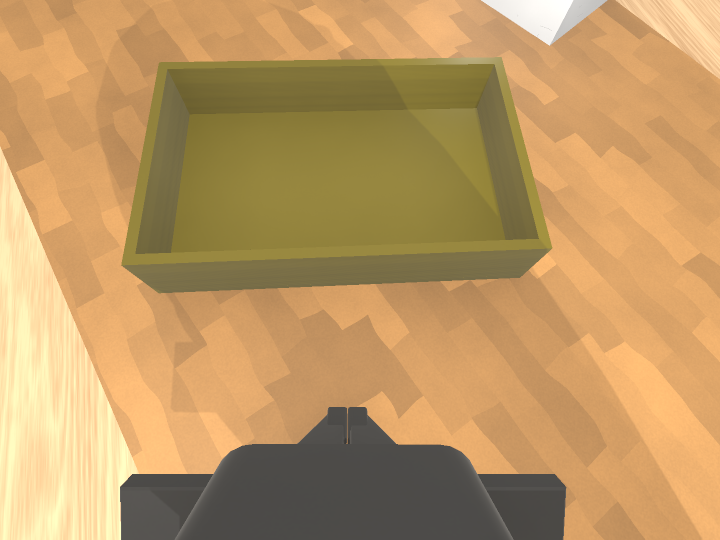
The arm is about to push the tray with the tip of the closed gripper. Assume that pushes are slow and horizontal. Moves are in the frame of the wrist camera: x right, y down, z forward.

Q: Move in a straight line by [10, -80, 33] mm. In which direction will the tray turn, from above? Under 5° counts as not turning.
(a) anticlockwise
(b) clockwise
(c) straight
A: a

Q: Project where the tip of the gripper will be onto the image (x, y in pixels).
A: [372, 208]

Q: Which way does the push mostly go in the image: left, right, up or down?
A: up

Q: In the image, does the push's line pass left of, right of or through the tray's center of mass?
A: Right of it
